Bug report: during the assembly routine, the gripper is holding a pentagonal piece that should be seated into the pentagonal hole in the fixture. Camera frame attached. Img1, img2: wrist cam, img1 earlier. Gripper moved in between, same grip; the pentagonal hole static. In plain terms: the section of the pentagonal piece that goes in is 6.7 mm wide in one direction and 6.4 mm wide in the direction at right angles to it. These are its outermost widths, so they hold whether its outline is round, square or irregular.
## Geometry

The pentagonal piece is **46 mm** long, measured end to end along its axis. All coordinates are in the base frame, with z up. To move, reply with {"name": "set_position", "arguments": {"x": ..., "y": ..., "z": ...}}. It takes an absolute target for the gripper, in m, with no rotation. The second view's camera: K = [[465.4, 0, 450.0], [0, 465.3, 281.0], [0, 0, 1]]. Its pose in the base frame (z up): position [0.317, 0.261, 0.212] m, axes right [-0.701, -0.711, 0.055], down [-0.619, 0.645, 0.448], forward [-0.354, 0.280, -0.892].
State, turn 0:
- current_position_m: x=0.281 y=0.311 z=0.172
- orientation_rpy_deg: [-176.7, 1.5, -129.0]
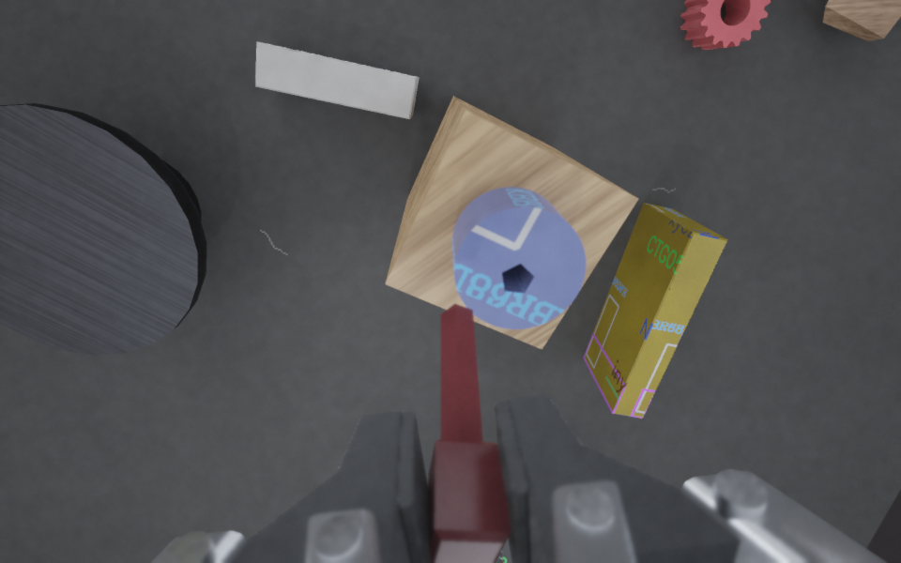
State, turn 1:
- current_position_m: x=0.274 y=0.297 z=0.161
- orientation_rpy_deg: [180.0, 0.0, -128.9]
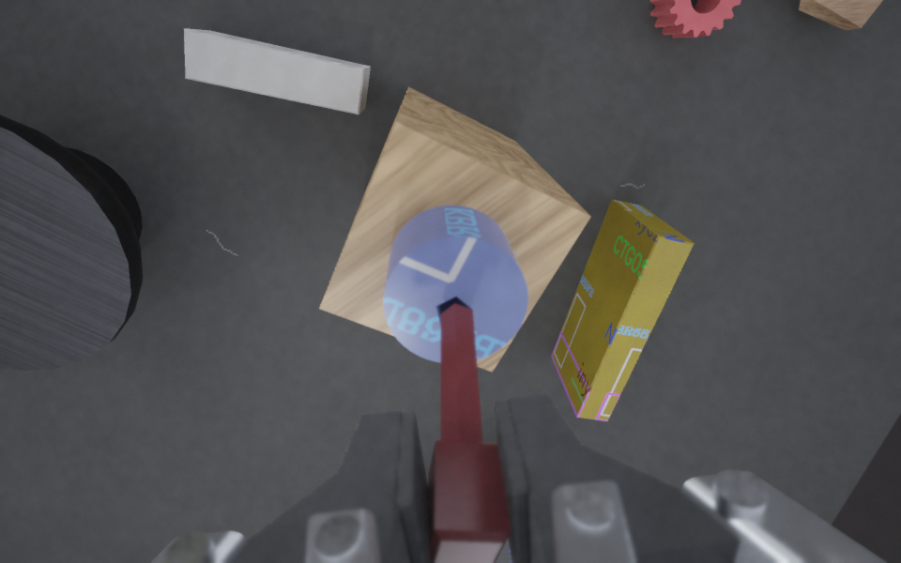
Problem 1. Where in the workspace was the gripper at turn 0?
x=0.281 y=0.311 z=0.172

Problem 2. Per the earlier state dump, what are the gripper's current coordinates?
x=0.274 y=0.297 z=0.161

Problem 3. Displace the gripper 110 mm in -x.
{"name": "set_position", "arguments": {"x": 0.164, "y": 0.297, "z": 0.161}}

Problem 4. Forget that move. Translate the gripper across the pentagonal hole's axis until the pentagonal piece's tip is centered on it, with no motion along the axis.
{"name": "set_position", "arguments": {"x": 0.274, "y": 0.298, "z": 0.161}}
